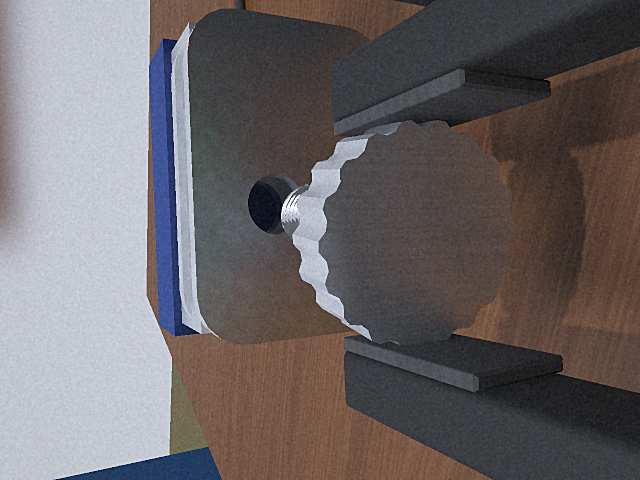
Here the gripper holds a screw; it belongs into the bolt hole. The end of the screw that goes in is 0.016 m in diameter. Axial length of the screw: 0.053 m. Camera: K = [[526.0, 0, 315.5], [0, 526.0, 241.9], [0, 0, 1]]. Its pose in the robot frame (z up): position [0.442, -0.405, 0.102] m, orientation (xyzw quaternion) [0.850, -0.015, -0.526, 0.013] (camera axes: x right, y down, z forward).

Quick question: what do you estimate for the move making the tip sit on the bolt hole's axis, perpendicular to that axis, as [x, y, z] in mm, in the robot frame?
[0.0, 3.8, 3.4]
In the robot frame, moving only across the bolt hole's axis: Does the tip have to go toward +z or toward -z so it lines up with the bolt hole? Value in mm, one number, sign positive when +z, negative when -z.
3.4
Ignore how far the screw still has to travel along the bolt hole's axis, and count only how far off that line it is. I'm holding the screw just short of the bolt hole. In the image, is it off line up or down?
down
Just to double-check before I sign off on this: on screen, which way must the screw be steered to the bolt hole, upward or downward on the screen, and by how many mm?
Upward, 4.2 mm
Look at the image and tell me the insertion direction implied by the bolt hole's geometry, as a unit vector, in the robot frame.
[-1.00, 0.00, 0.00]
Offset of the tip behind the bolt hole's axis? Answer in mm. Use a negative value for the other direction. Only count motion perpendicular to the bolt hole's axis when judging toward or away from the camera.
2.8
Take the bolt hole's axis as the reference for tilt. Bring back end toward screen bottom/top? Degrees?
Toward screen top, 7°
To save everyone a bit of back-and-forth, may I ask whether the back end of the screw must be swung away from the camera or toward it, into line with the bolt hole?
Away
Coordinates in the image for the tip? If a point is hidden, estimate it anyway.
[308, 215]
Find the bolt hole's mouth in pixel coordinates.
[276, 204]
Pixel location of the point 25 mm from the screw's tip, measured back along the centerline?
[351, 223]
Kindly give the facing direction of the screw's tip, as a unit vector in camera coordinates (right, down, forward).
[-0.38, -0.12, 0.92]
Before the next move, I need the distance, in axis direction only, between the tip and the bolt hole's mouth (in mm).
13.0
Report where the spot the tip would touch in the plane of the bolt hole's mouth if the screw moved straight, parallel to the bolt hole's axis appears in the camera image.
[288, 217]
